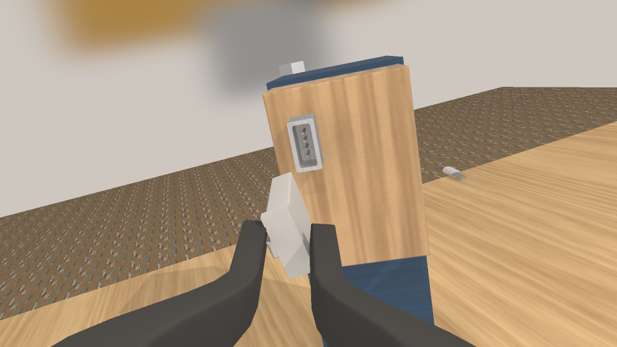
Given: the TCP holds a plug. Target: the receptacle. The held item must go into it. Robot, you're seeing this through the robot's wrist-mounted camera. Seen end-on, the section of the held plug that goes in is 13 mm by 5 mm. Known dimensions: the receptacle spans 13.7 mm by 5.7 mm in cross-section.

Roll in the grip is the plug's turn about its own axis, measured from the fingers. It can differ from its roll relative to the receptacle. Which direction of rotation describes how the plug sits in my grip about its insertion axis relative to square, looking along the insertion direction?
Counterclockwise

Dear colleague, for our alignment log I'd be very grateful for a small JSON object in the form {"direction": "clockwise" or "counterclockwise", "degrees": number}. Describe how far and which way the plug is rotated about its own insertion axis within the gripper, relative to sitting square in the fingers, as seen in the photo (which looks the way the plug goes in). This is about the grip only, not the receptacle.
{"direction": "counterclockwise", "degrees": 25}

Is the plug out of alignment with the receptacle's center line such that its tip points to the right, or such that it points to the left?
Left

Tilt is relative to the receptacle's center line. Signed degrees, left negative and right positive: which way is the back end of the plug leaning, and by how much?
+6°

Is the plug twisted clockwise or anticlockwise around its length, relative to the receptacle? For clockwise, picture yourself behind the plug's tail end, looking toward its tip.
Anticlockwise

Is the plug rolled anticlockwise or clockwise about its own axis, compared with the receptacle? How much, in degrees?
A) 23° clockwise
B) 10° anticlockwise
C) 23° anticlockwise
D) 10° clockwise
B

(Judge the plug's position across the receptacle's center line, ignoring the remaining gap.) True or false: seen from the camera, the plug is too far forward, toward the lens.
False

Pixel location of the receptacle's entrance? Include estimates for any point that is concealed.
(304, 146)

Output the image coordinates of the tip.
(291, 198)

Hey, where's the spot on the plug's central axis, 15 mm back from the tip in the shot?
(289, 229)

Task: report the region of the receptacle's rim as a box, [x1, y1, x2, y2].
[291, 122, 317, 168]

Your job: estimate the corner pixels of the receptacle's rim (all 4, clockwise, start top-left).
(291, 126), (309, 122), (317, 165), (300, 168)

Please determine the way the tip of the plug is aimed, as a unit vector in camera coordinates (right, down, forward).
[-0.02, -0.36, 0.93]

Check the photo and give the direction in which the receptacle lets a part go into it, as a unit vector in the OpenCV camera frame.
[0.07, -0.30, 0.95]

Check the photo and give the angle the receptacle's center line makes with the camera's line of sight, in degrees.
14

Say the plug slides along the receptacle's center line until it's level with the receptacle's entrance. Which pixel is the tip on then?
(301, 164)

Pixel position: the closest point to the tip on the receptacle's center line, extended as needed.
(295, 175)
